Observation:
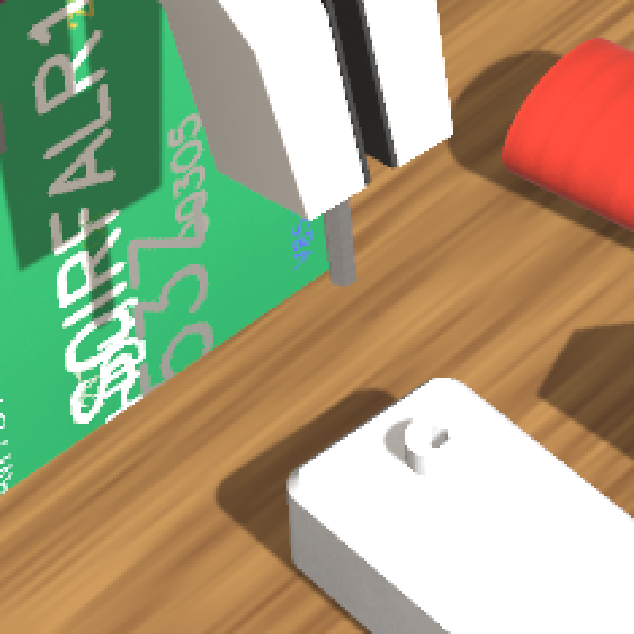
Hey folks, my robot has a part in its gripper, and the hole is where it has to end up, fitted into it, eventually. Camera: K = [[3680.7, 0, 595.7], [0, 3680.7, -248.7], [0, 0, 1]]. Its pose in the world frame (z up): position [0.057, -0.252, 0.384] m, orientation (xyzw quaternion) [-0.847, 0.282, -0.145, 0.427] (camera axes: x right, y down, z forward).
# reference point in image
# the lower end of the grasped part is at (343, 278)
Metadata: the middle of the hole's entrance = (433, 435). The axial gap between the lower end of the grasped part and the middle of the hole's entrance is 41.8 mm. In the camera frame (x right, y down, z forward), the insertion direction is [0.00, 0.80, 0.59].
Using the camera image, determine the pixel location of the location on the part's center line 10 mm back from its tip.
(337, 217)
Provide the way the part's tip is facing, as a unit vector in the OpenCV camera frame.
[0.04, 0.83, 0.55]
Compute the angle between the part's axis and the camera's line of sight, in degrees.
49
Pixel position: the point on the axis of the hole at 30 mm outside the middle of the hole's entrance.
(428, 273)
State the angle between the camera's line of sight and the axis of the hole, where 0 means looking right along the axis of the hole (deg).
43
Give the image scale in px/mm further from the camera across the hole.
5.6
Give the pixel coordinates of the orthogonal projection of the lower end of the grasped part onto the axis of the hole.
(426, 206)
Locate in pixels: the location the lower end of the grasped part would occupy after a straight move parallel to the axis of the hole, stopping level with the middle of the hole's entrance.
(355, 509)
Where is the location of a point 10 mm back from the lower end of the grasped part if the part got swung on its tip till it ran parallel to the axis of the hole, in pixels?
(340, 219)
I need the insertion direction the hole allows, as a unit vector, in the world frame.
[0.00, 0.00, -1.00]
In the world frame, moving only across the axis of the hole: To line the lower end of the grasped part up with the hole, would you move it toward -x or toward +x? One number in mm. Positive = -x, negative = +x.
-15.6
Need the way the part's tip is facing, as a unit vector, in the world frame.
[0.00, -0.06, -1.00]
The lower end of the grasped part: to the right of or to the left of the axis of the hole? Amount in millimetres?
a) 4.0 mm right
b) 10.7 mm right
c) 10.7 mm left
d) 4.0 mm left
c
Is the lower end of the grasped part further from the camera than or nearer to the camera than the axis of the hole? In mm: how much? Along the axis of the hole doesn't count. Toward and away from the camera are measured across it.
12.2 mm nearer
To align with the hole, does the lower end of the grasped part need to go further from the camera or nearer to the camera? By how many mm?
12.2 mm further
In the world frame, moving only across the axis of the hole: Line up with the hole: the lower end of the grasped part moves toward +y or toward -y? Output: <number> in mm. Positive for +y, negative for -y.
4.5
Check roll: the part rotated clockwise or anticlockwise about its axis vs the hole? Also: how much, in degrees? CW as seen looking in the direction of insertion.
Hard to tell from this view: somewhere between 22° clockwise and 10° anticlockwise. A closer look or another angle would help.
